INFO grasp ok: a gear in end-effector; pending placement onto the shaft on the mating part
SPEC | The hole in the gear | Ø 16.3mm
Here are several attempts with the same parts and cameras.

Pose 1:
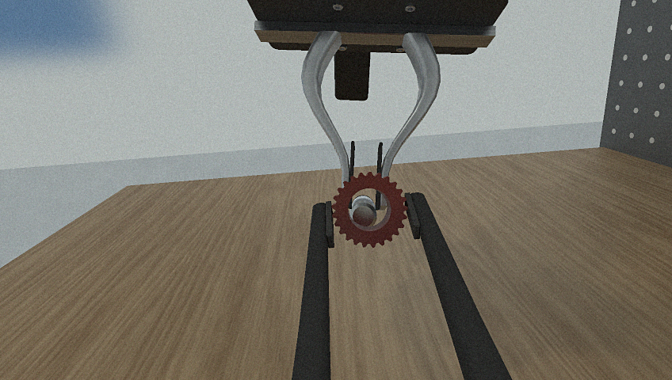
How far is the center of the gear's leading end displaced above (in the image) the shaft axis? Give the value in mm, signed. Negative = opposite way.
5.6
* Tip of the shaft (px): (363, 216)

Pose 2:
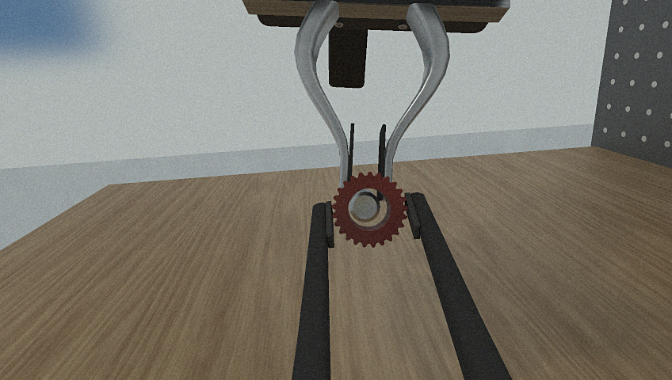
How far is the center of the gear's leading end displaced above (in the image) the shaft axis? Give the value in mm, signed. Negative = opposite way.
-0.1
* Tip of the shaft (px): (364, 207)

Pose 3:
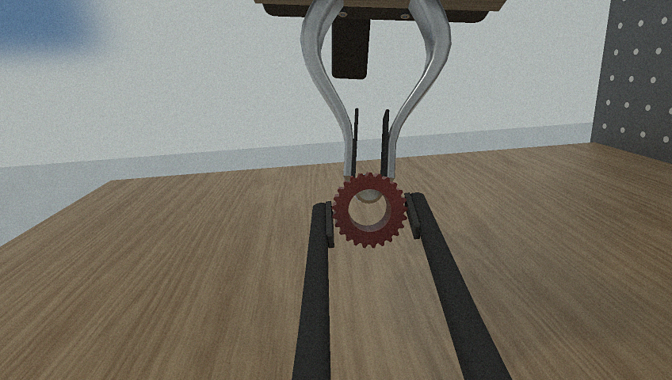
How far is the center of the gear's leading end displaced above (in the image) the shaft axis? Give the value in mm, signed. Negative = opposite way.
-7.3
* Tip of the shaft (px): (369, 188)

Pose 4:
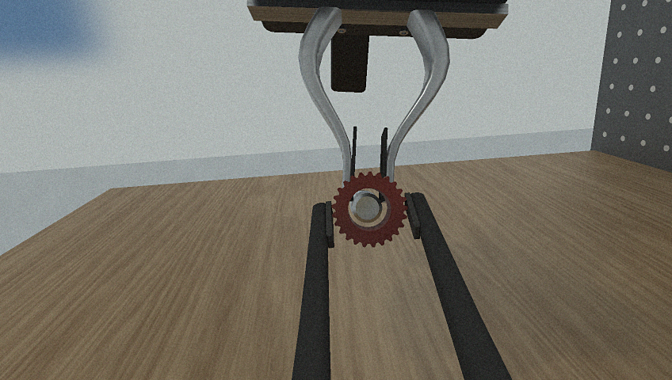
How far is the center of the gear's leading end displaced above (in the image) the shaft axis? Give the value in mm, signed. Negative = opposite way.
0.4
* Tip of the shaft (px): (367, 208)

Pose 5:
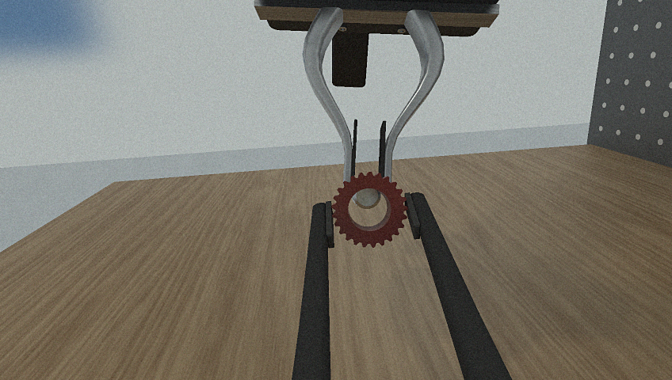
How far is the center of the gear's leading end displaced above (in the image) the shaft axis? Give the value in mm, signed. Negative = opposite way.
-4.6
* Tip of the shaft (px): (367, 195)

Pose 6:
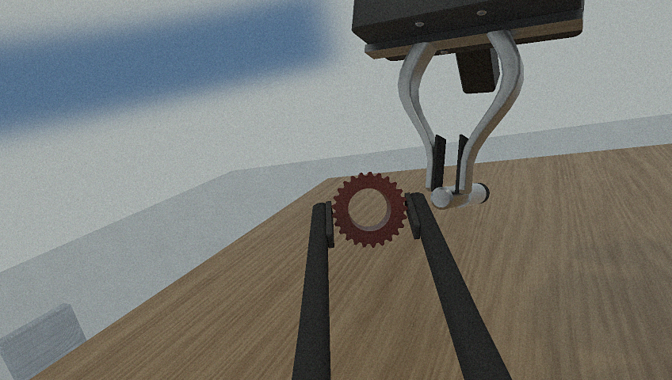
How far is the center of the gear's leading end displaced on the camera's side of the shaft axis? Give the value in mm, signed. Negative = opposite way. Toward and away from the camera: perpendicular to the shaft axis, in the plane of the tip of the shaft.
-8.1
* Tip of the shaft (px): (440, 198)

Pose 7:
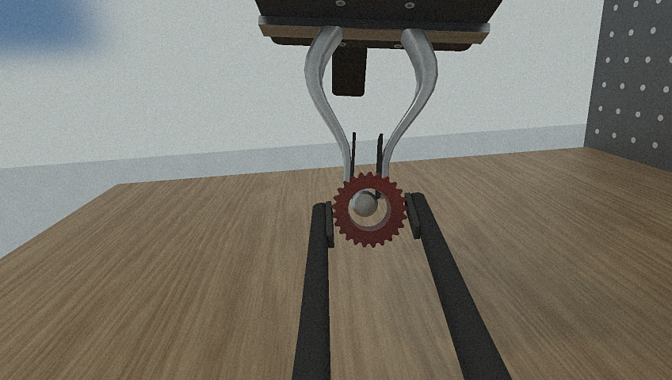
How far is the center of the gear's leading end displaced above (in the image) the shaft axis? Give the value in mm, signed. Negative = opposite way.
0.0
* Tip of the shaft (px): (364, 204)

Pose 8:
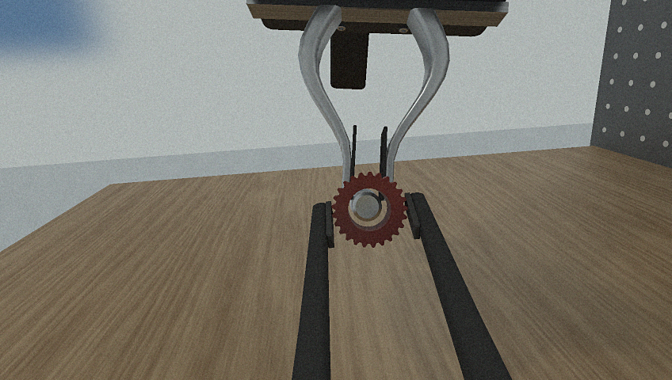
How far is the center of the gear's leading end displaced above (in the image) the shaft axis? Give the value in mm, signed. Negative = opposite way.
0.0
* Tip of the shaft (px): (367, 206)
